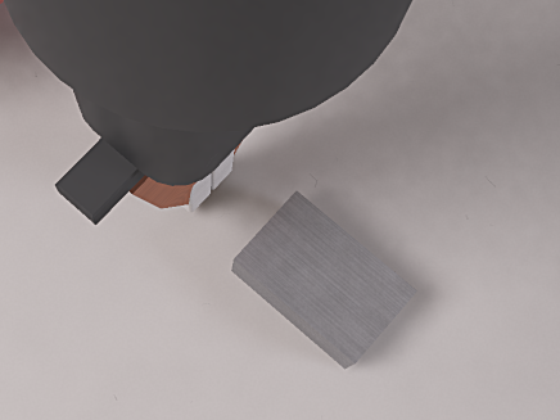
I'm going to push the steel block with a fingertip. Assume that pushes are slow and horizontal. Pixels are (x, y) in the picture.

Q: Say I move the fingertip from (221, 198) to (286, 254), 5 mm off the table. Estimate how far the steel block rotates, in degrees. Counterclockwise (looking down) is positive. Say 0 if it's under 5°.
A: 0
